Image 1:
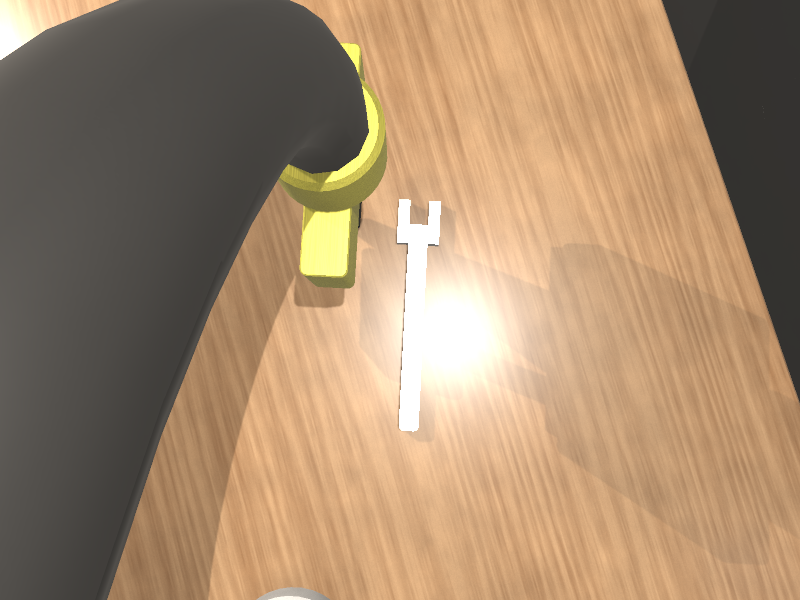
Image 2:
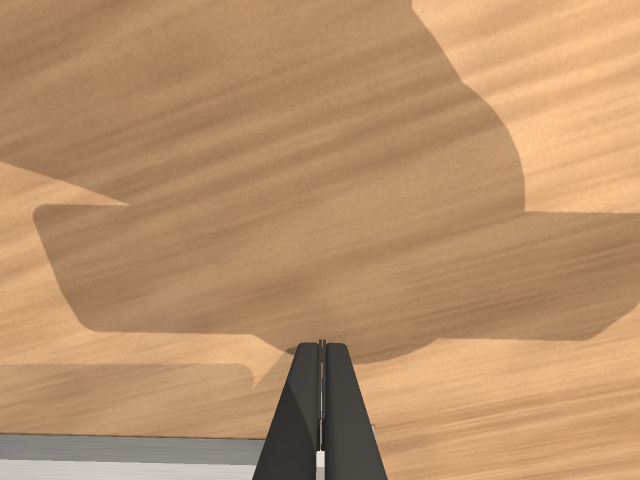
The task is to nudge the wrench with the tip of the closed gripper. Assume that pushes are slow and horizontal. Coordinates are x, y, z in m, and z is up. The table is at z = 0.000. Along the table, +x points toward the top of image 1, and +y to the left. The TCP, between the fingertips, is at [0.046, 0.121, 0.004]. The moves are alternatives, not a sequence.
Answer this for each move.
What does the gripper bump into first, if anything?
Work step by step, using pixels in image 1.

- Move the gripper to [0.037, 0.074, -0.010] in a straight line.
Path of the gripper's tip: [352, 220] to [415, 235]
Height above the table: 0.004 m to -0.010 m
After 0.015 m, a finger hits the table at [363, 224].
Answer: The table

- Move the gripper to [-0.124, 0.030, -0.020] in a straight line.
Path of the gripper's tip: [352, 220] to [474, 449]
Height above the table: 0.004 m to -0.020 m
After 0.033 m, a finger hits the table at [366, 259].
Answer: The table
